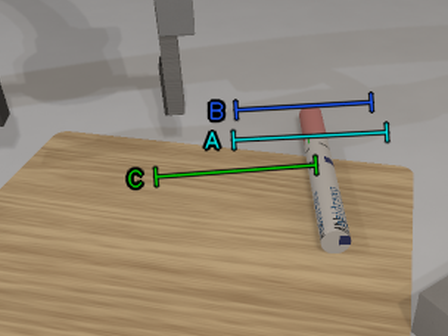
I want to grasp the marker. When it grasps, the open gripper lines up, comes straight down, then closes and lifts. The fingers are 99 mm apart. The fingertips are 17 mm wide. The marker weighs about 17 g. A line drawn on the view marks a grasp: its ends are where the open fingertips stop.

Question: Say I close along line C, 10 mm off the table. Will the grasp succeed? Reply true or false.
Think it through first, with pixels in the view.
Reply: Open fingertips: [156, 176] and [315, 165]
Way in: a finger hits the marker at [320, 149].
Answer: false
